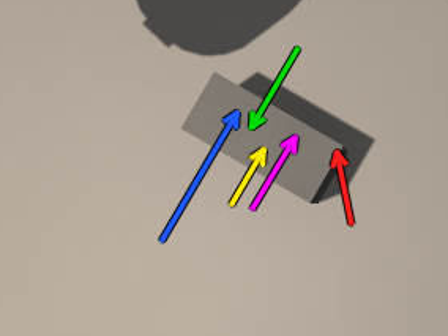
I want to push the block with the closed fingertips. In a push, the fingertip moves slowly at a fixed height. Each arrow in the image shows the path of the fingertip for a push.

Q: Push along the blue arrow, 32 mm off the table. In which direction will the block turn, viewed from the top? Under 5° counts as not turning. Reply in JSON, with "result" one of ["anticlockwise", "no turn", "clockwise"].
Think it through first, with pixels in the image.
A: The push goes from [162, 240] to [236, 113].
In the image, it goes mostly up.
The center of mass is at [269, 141]. Projected to the push's height, it's at [264, 138].
The push's line passes left of the center of mass.
Pushing up, left of the center of mass, turns it clockwise.
Answer: {"result": "clockwise"}
